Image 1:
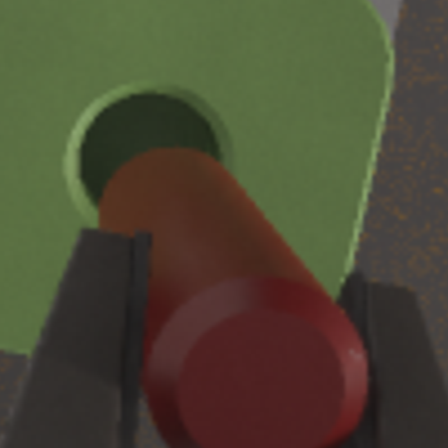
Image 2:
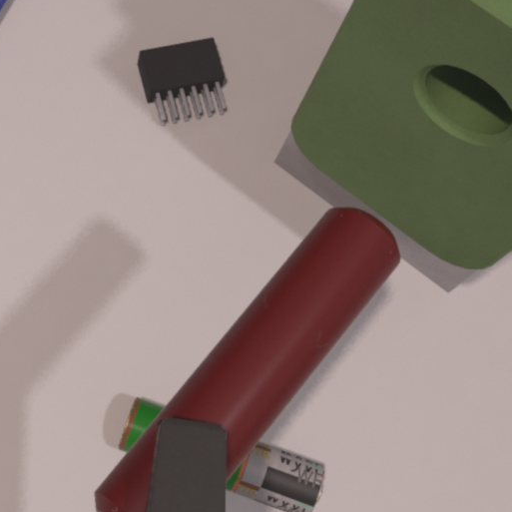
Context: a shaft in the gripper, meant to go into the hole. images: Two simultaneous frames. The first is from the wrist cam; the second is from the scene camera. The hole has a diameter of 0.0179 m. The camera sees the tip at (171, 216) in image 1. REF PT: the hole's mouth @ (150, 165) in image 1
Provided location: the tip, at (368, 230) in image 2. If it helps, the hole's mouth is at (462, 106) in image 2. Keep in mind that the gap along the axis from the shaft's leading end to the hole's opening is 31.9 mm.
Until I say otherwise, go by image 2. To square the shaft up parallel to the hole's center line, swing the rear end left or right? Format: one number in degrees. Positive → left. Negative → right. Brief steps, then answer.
Tip at (368, 230)
50 mm back along its center line: (198, 440)
If it were straight, that would be at (198, 440)
The difference has a component of 0.0 px left
At about 6.05 px/mm, that's 0.0 / 6.05 = 0.0 mm
Its rear end leans asin(0.0 / 50) = 0° that way
Final answer: 0
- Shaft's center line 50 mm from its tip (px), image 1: (226, 324)
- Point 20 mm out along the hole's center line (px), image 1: (163, 191)
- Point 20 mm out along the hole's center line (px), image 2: (402, 180)
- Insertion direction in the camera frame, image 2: [0.65, -0.72, 0.25]
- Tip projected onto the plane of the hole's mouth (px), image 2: (466, 109)
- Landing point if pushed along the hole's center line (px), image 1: (148, 171)

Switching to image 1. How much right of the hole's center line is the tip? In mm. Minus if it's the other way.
-0.2

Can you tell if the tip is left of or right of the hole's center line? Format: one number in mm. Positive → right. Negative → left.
-0.2

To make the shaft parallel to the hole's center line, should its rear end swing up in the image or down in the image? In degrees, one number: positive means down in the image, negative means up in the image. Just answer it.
0
